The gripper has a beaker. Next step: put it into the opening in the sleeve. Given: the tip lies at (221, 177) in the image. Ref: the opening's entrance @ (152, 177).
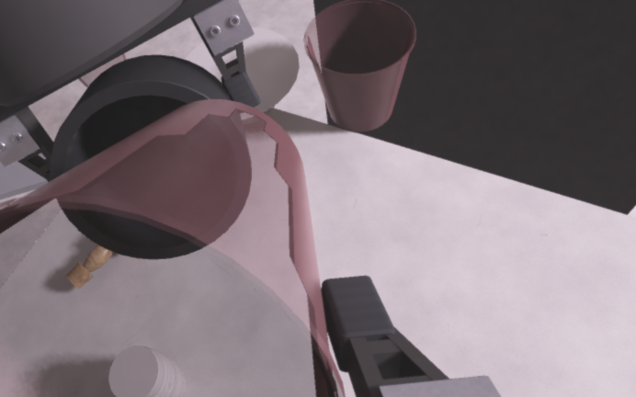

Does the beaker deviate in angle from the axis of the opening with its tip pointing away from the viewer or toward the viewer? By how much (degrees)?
2° toward

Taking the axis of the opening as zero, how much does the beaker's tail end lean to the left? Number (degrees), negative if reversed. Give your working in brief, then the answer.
Tip at (221, 177)
50 mm back along its center line: (172, 278)
If it were straight, that would be at (232, 278)
The difference has a component of 59.7 px to the left
At about 4.43 px/mm, that's 59.7 / 4.43 = 13.5 mm
Its tail end leans asin(13.5 / 50) = 16° that way, so its tip points to the right
Final answer: 16

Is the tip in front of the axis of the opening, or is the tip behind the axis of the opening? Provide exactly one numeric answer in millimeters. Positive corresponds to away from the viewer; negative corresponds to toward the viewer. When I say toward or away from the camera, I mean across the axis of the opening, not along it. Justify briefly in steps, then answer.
Tip at (221, 177), opening at (152, 177)
Gap along the axis ≈ 23.0 mm
Pushed straight in, it lands at (218, 148)
Its miss has a component of 31.1 px toward the viewer
Scale that way ≈ 2.5 px/mm
Offset = 31.1 / 2.5 = 12.4 mm
Final answer: -12.4

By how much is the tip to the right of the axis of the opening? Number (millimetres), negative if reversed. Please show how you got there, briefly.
Tip at (221, 177), opening at (152, 177)
Gap along the axis ≈ 23.0 mm
Pushed straight in, it lands at (218, 148)
Its miss has a component of 65.2 px to the right
Scale that way ≈ 2.77 px/mm
Offset = 65.2 / 2.77 = 23.5 mm
Final answer: 23.5
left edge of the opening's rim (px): (64, 173)
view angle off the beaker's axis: 31°
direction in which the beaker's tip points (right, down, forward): [0.21, -0.40, 0.89]
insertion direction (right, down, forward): [-0.06, -0.39, 0.92]
